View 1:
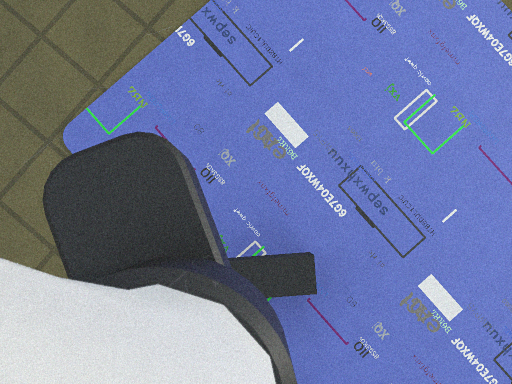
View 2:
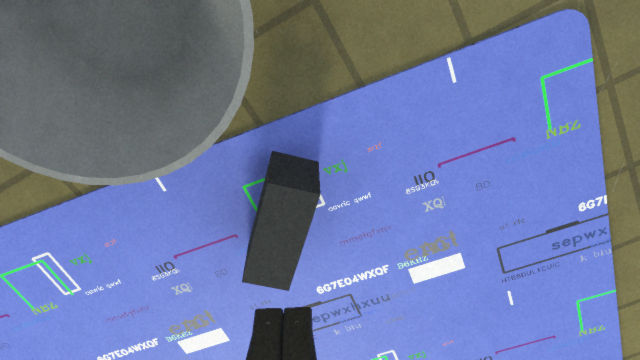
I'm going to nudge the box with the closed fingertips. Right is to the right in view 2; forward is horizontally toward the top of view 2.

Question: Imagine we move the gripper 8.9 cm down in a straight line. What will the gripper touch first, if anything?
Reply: The box
